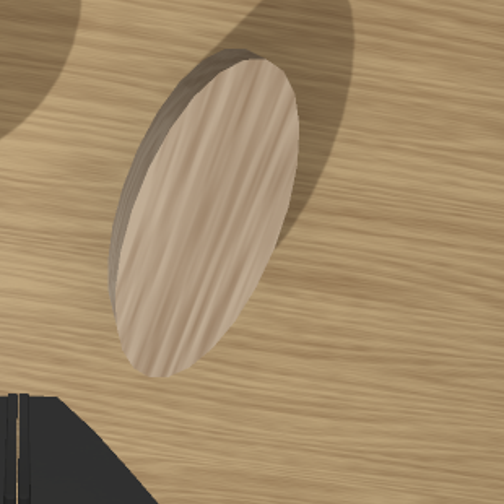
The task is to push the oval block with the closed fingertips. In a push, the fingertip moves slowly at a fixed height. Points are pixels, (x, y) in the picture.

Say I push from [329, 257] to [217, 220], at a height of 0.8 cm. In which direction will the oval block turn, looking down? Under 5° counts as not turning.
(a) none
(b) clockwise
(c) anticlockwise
a
